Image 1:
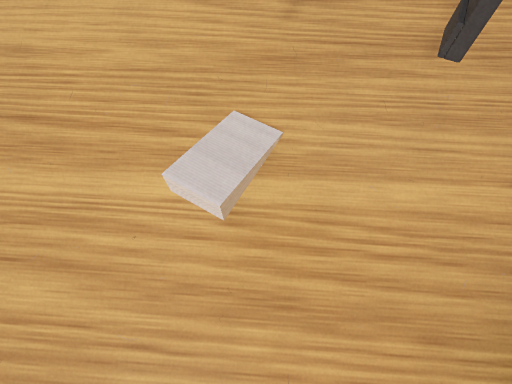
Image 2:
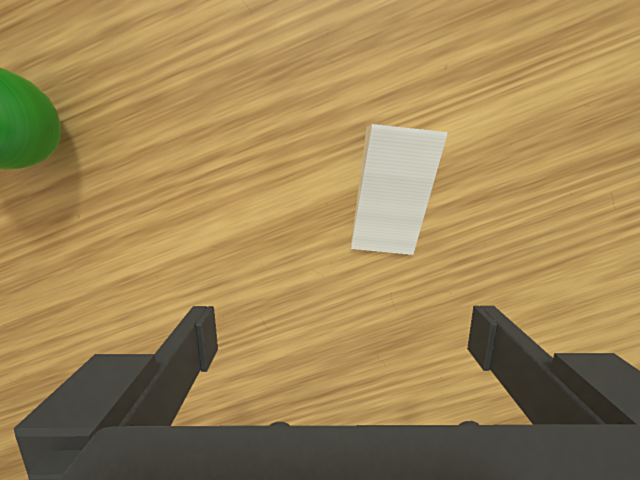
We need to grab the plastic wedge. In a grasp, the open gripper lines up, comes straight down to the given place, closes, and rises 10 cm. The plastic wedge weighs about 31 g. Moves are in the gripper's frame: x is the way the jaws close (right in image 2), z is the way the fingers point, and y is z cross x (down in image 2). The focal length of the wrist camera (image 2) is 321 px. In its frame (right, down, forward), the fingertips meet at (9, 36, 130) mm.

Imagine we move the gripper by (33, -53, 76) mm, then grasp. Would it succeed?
Yes.
